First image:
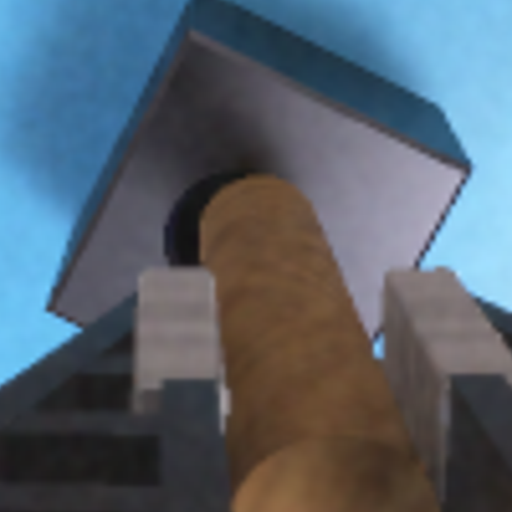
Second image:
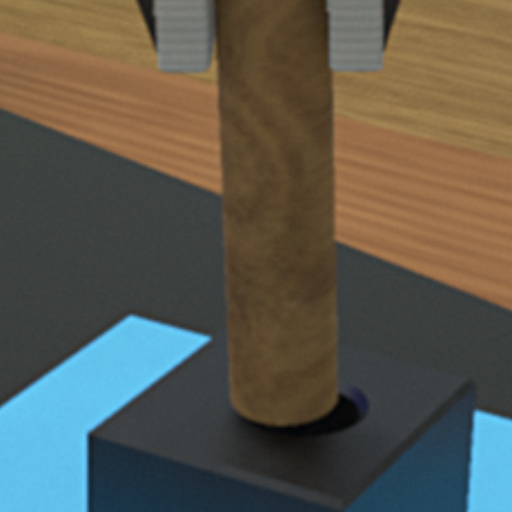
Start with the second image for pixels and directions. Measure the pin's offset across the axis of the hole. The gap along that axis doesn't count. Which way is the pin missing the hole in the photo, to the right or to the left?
It's missing it to the left.
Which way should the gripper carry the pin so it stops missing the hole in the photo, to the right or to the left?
It should carry it to the right.
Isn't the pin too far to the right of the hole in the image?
No
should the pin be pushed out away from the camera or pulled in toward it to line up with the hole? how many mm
pushed out away from the camera, 1 mm
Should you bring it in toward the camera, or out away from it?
Out away from it
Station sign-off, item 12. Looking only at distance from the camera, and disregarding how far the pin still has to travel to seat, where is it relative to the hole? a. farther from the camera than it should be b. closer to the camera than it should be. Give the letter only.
b
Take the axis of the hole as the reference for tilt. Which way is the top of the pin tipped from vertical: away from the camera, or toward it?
toward
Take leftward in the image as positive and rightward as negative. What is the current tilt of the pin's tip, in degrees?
-3°
